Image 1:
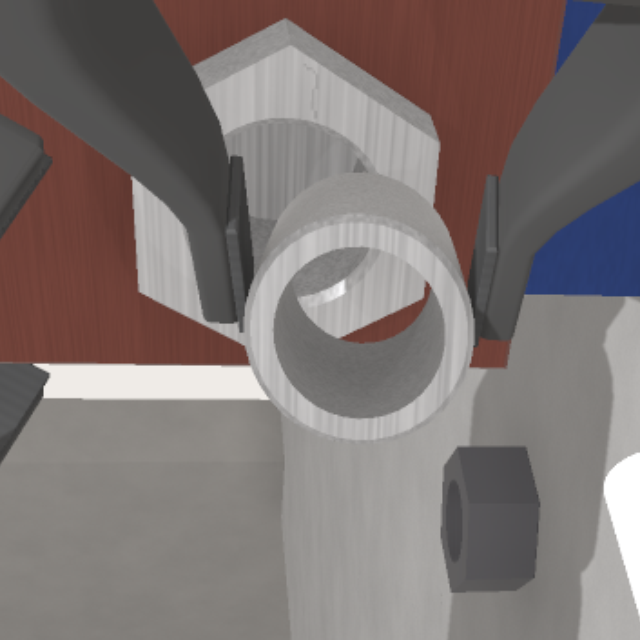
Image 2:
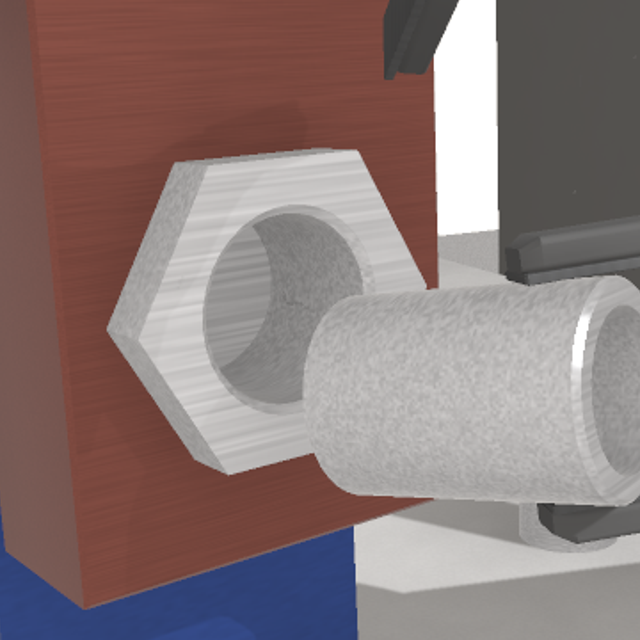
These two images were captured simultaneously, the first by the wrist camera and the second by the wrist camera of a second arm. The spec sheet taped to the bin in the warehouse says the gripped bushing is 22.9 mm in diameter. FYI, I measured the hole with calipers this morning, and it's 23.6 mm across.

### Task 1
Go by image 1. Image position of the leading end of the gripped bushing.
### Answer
[362, 272]

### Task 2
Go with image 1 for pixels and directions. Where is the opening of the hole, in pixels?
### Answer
[286, 219]

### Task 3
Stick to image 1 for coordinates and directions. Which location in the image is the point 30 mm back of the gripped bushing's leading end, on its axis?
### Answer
[360, 331]

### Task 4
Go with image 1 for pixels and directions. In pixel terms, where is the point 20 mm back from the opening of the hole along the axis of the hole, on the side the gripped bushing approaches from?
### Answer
[299, 304]

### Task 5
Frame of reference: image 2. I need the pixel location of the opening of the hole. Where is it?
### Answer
[293, 310]

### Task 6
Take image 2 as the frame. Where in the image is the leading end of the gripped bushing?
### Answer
[362, 394]

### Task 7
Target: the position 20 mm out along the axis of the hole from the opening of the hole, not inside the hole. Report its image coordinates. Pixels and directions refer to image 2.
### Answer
[399, 335]

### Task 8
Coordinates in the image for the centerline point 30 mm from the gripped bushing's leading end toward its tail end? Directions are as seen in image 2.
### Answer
[611, 390]

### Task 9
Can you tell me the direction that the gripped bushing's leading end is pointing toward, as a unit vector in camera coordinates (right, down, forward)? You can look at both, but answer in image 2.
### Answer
[-0.79, 0.03, 0.62]

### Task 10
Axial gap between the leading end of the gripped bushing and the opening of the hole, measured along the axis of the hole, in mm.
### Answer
12.9 mm

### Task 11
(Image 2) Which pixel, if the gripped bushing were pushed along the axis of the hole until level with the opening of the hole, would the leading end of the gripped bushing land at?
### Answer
[298, 375]

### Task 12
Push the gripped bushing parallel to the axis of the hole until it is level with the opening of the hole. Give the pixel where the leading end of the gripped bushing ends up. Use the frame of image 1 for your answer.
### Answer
[350, 220]

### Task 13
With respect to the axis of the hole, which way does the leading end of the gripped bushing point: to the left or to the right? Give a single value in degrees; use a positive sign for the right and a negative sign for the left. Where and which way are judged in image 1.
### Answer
+3.7

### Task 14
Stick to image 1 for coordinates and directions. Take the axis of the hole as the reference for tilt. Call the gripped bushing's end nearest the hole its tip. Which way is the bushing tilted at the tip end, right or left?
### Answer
Right

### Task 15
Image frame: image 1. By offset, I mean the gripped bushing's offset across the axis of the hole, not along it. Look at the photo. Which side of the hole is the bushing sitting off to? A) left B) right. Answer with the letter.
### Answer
B

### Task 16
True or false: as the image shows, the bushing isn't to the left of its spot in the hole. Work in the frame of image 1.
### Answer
True

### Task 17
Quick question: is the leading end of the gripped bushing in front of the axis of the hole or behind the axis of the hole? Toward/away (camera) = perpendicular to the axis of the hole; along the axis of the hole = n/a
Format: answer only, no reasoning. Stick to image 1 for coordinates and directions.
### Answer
behind

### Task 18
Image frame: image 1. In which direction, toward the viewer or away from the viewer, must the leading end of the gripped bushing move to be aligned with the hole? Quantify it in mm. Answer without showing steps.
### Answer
toward, 1.5 mm

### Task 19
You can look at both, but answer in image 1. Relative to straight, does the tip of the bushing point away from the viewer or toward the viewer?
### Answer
away

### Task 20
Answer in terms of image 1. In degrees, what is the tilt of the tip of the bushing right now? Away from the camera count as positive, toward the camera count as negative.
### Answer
+19.8°
